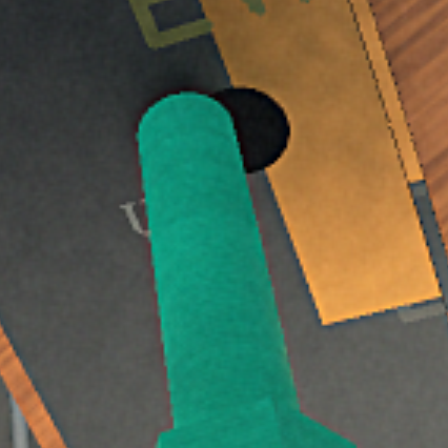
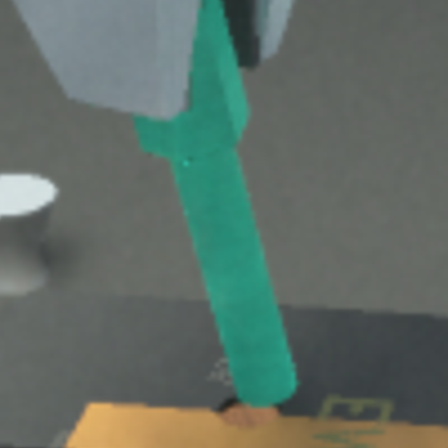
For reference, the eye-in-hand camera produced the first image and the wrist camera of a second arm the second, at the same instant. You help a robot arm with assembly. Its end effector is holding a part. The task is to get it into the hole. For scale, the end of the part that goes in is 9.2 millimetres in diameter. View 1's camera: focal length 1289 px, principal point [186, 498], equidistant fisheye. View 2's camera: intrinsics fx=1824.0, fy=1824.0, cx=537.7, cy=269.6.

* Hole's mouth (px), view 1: [240, 131]
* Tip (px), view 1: [185, 134]
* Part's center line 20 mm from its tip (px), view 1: [208, 258]
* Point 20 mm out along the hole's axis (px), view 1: [229, 236]
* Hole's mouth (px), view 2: [249, 410]
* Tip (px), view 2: [267, 387]
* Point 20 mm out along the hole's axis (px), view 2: [242, 292]
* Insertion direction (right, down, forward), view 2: [-0.03, 0.88, 0.47]
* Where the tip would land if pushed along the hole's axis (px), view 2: [267, 393]
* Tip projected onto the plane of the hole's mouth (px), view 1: [186, 129]

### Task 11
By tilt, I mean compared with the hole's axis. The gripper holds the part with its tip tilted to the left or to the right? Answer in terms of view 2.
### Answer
The tip is tilted to the right.

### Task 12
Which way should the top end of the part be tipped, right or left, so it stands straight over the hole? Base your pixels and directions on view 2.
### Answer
It should be tipped right.

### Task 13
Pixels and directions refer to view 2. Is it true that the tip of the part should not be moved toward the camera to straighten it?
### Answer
No

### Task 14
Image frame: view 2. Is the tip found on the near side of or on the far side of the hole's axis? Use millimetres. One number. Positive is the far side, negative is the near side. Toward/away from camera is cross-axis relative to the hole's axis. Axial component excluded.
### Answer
4

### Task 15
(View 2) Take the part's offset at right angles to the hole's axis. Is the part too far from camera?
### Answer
Yes

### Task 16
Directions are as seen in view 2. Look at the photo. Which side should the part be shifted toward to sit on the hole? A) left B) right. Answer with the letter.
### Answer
A

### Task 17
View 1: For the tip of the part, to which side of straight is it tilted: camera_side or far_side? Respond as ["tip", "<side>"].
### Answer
["tip", "camera_side"]

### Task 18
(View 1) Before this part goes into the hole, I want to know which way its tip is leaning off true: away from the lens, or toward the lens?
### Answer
Toward the lens
